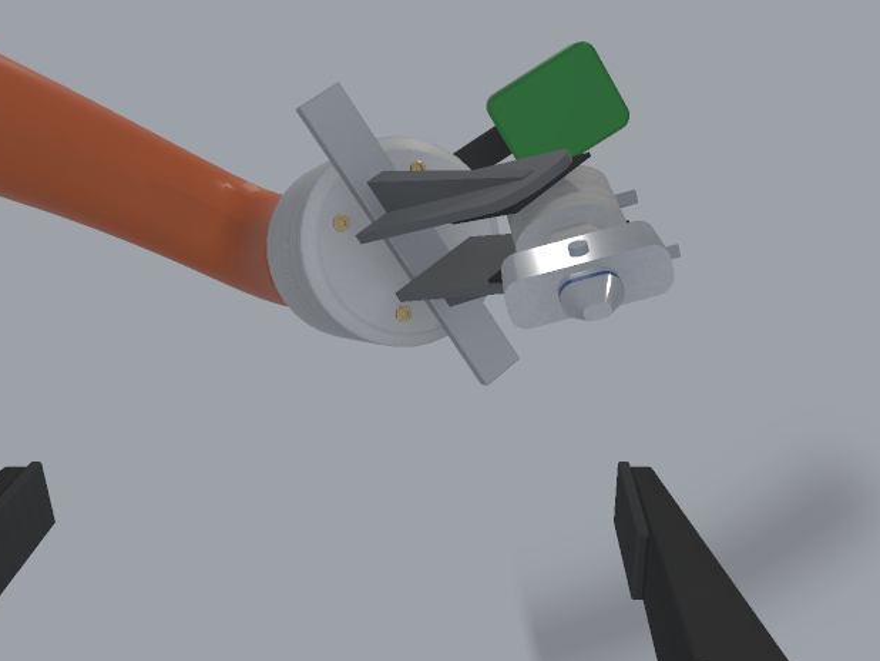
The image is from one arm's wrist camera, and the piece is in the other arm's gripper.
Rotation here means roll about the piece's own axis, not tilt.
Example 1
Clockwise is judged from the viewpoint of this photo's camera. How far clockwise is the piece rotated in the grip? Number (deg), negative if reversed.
16
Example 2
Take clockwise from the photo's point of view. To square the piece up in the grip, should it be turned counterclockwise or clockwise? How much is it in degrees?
Counterclockwise, 16°
